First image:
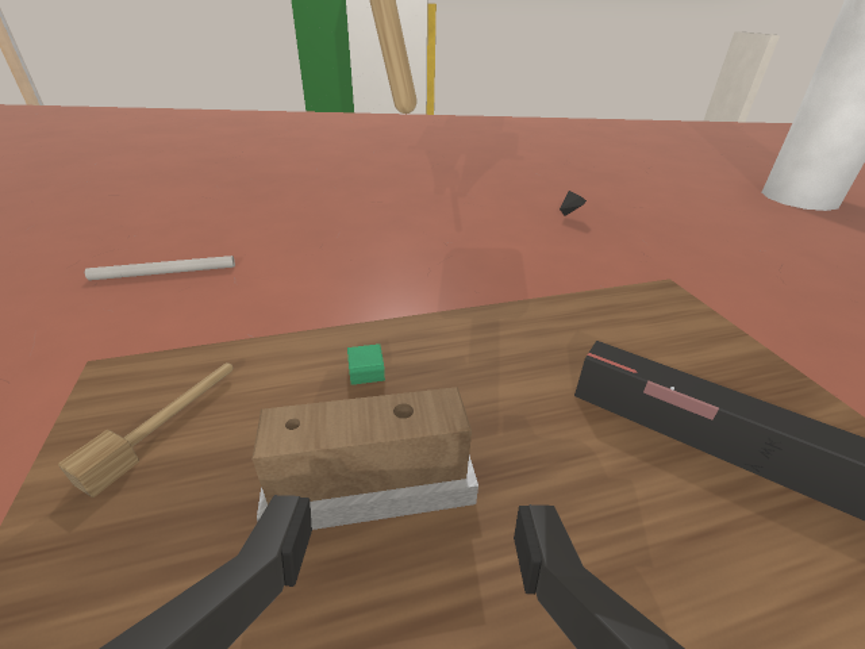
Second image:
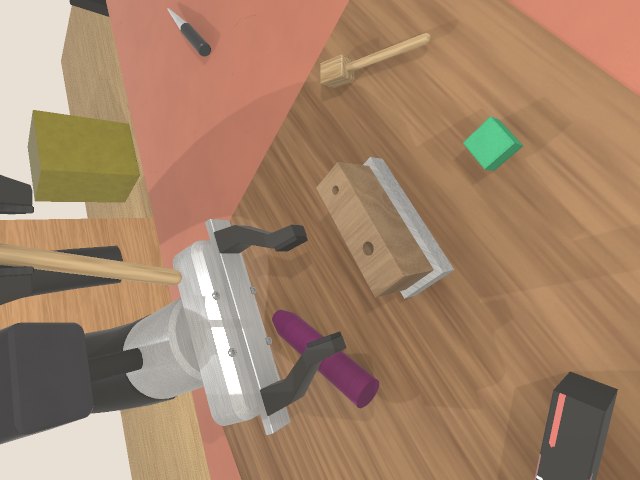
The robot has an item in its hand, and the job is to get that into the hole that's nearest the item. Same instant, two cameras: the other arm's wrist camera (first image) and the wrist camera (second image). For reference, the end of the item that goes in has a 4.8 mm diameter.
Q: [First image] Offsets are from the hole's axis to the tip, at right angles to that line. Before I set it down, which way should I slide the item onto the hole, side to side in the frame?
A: Left
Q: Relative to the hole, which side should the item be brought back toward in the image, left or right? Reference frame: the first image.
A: Left
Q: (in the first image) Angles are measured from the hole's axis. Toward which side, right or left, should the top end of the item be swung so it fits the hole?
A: right
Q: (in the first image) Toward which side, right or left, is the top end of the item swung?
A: left
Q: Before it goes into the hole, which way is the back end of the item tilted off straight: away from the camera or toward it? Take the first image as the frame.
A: The back end is tilted 7° away from the camera.
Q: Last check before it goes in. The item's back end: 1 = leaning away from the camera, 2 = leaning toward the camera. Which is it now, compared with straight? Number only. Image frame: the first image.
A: 1
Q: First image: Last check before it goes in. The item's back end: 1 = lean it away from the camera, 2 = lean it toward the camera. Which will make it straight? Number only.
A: 2
